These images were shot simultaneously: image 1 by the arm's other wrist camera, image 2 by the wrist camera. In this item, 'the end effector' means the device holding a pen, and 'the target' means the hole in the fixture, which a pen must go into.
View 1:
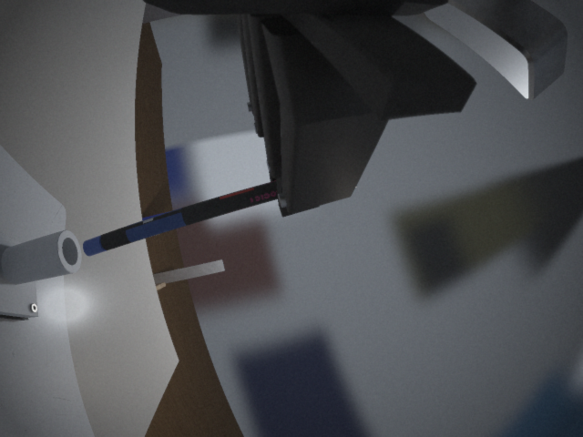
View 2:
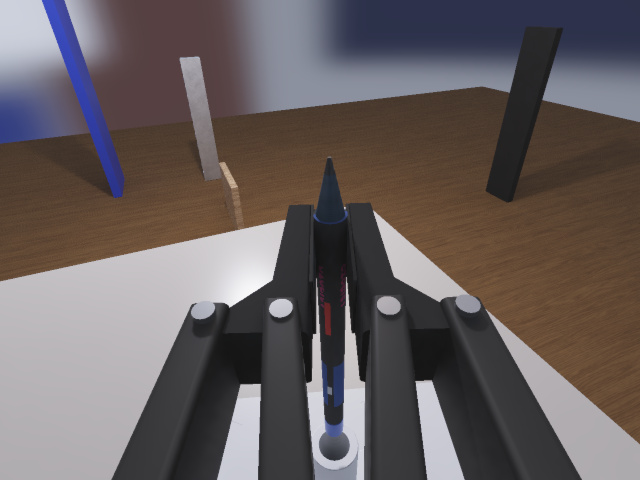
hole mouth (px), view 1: (70, 251)
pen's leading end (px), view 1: (86, 248)
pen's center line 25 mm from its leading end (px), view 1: (119, 237)
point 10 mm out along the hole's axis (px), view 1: (82, 248)
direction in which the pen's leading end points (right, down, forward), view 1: [-0.95, 0.28, -0.13]
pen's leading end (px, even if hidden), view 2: (334, 428)
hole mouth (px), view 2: (334, 444)
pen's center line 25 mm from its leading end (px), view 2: (333, 404)
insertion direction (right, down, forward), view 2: [0.02, 0.84, 0.54]
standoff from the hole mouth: 11.7 mm
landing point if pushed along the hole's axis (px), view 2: (334, 441)
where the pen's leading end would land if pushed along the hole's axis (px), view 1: (71, 252)
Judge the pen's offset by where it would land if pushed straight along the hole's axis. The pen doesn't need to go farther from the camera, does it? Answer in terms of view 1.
No, it doesn't.
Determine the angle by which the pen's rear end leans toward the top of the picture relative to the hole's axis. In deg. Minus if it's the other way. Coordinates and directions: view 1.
4.1
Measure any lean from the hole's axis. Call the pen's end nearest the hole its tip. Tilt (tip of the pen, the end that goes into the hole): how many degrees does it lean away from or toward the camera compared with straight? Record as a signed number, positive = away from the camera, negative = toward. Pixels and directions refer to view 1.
6.0°
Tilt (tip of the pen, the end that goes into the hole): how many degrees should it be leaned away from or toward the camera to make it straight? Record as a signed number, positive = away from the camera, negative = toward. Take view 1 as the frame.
-6.0°
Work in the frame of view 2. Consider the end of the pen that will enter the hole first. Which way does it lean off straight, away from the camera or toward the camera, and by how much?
Away from the camera, 7.2°
